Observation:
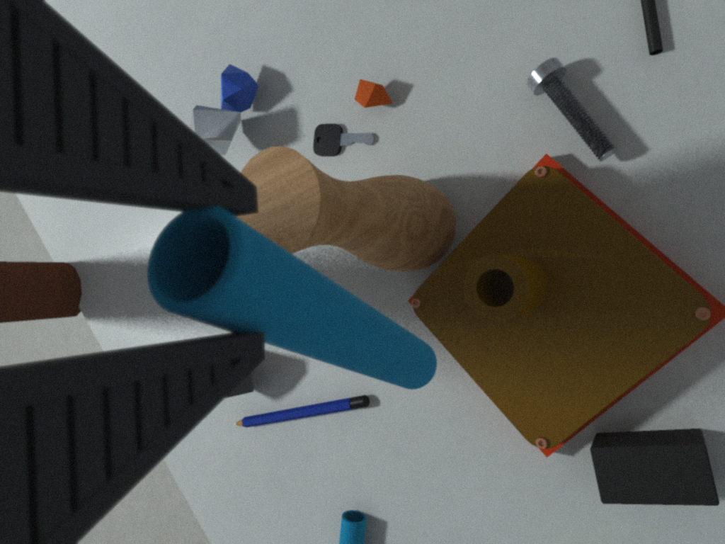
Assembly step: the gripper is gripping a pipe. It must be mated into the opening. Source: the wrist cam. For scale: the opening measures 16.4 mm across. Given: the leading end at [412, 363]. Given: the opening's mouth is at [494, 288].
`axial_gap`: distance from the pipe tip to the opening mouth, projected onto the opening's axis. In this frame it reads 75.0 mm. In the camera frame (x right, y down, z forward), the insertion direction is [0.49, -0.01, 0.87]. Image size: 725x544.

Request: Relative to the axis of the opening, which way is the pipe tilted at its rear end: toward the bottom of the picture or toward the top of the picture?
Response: Up
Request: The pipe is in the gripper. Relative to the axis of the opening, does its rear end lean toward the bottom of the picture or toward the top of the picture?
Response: Up
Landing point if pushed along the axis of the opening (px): [482, 336]
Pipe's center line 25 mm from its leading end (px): [385, 350]
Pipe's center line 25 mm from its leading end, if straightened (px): [374, 378]
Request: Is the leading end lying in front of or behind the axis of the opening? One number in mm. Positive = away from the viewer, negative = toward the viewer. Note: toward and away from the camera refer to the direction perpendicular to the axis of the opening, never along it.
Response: 11.2
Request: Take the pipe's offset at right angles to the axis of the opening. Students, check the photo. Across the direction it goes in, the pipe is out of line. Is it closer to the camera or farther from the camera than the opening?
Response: Farther
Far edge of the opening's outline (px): [477, 293]
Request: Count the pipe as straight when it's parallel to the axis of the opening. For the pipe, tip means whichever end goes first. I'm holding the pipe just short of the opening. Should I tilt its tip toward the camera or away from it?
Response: Toward the camera.
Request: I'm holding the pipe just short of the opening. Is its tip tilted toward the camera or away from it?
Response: Away from the camera.
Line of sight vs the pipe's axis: 18°
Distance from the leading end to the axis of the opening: 22.0 mm
